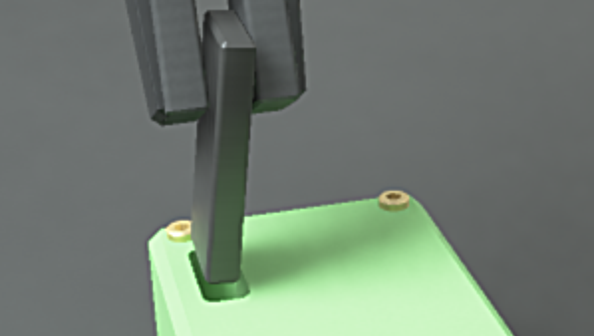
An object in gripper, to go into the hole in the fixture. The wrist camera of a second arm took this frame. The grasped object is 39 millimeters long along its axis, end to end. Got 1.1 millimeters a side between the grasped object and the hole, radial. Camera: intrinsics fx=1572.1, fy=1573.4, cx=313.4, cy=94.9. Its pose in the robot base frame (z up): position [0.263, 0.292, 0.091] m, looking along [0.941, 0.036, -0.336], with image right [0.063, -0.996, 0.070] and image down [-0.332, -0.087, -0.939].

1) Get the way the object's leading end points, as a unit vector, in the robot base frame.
[0.01, 0.01, -1.00]
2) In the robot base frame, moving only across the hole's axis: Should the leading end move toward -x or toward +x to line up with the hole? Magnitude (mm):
+x, 1 mm
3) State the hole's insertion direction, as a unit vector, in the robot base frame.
[0.03, -0.12, -0.99]
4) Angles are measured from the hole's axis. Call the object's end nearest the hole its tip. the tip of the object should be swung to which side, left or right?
right
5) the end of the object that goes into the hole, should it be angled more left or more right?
right
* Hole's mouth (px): x=218, y=273
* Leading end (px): x=214, y=261
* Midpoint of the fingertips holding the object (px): x=227, y=112
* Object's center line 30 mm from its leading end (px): x=225, y=81
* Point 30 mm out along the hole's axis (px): x=203, y=95
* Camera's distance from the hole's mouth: 25.0 cm
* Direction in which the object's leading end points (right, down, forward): [-0.08, 0.94, 0.34]
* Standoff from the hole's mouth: 2 mm
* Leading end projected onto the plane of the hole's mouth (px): x=215, y=274
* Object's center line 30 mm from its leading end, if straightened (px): x=199, y=82
